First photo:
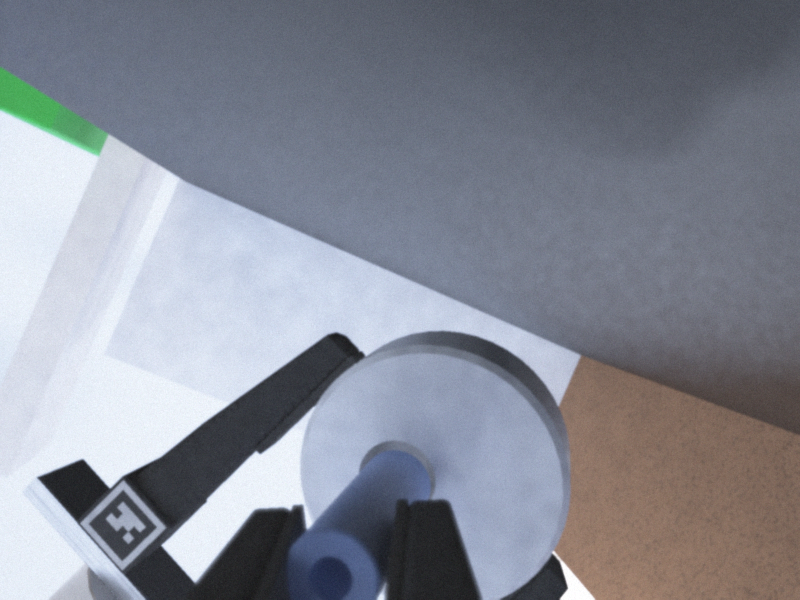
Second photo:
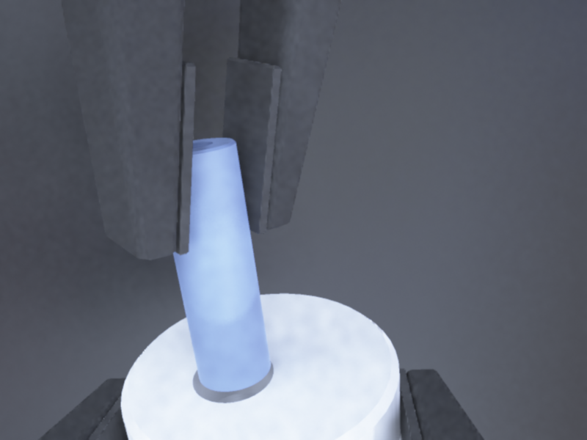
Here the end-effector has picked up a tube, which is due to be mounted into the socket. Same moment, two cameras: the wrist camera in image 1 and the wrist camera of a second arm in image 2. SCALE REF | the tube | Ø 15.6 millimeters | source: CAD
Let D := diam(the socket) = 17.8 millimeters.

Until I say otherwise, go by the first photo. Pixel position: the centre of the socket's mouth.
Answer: x=396, y=478

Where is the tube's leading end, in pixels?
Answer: x=395, y=484

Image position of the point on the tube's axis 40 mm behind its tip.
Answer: x=346, y=555

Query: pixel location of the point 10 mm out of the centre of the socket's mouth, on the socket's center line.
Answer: x=385, y=496

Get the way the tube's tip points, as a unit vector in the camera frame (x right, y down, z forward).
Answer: [0.20, -0.05, 0.98]

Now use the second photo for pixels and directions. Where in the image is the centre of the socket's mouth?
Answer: x=233, y=374

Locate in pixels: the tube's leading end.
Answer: x=235, y=369

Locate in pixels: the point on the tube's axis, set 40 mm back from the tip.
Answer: x=202, y=191

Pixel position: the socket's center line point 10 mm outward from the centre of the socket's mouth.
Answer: x=226, y=336

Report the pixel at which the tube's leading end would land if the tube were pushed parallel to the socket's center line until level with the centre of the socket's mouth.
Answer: x=236, y=375

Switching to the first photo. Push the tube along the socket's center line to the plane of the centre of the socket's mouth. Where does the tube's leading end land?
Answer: x=397, y=482

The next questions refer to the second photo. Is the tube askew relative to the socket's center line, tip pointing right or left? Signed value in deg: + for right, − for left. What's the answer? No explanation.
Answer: 1

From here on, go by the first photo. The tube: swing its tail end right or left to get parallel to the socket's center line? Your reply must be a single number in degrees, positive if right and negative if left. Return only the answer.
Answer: -1
